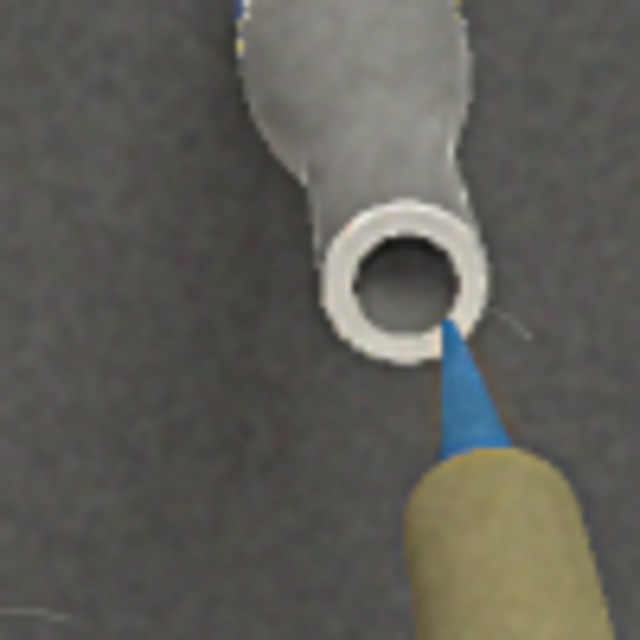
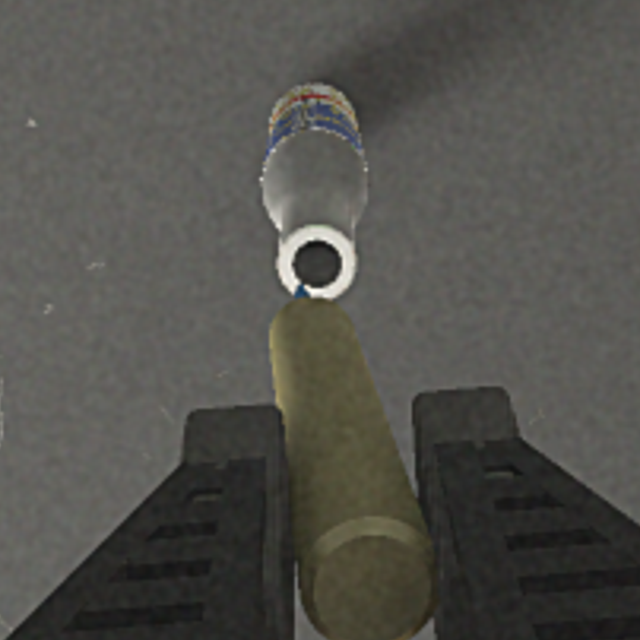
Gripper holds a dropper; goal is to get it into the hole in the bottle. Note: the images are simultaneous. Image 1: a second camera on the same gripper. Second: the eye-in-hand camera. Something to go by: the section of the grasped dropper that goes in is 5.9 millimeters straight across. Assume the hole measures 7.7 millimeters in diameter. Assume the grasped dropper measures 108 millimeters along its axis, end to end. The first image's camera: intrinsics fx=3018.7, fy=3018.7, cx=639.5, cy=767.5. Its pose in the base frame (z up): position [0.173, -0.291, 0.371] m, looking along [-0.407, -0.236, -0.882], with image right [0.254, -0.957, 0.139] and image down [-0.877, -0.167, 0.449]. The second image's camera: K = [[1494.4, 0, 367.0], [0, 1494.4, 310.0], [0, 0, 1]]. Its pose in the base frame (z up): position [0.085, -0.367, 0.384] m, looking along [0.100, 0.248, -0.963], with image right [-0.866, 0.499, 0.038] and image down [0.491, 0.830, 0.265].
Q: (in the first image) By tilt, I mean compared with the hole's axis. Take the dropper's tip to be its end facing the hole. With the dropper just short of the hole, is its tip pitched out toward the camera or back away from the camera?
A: Out toward the camera

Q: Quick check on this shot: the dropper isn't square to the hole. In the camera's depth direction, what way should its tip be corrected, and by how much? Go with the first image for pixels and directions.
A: Away from the camera, 4°

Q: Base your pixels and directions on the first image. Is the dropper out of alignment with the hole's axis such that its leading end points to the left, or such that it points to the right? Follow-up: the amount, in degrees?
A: 1° right
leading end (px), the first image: (448, 326)
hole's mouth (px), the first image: (406, 286)
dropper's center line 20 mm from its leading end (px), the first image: (475, 454)
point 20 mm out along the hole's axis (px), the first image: (428, 380)
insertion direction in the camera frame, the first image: [-0.14, -0.45, 0.88]
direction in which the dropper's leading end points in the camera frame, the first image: [-0.14, -0.51, 0.85]
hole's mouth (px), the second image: (317, 264)
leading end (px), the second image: (300, 287)
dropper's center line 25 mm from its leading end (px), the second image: (309, 327)
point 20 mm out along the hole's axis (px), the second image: (318, 298)
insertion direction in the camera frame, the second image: [-0.04, -0.26, 0.96]
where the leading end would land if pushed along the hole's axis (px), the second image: (300, 263)
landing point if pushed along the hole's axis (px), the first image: (431, 261)
